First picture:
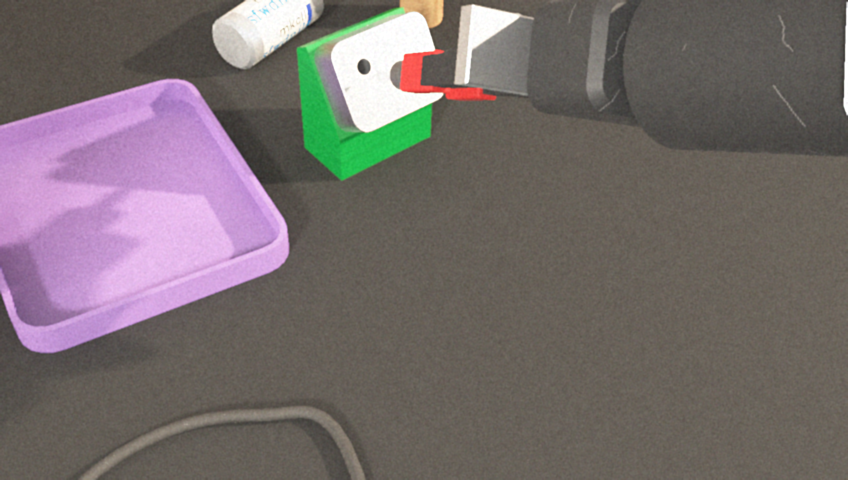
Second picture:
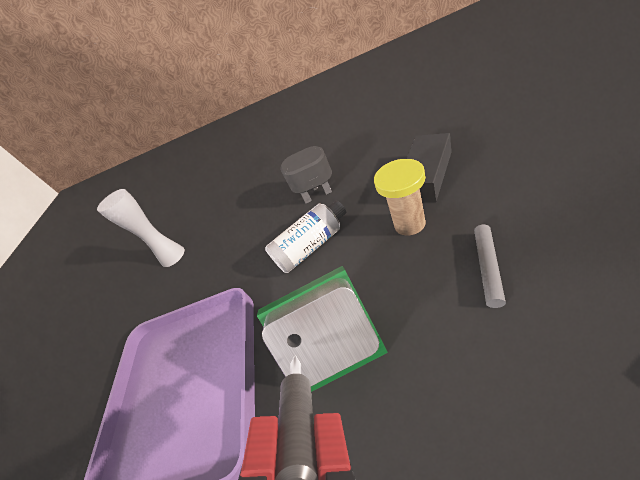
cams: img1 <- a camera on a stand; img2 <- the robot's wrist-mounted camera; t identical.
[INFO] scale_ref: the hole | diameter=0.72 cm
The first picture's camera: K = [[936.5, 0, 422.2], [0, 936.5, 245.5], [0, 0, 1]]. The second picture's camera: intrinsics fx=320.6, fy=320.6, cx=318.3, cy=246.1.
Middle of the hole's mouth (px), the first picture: (364, 66)
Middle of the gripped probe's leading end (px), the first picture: (372, 77)
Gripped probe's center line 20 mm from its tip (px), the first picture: (398, 75)
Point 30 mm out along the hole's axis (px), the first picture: (402, 63)
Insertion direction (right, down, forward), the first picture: [-0.55, -0.12, 0.82]
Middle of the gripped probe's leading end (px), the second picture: (295, 356)
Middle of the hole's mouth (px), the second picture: (294, 340)
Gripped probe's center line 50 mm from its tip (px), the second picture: (296, 440)
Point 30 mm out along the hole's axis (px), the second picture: (294, 377)
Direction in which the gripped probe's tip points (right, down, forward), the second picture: [-0.08, -0.20, 0.98]
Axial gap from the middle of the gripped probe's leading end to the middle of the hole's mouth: 6.7 mm
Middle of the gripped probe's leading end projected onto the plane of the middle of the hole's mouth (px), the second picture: (295, 348)
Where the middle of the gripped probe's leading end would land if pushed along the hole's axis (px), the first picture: (364, 77)
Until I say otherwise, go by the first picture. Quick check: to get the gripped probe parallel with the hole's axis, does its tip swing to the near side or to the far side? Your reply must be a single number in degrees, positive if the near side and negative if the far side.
0
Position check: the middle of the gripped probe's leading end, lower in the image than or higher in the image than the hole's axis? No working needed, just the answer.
Lower
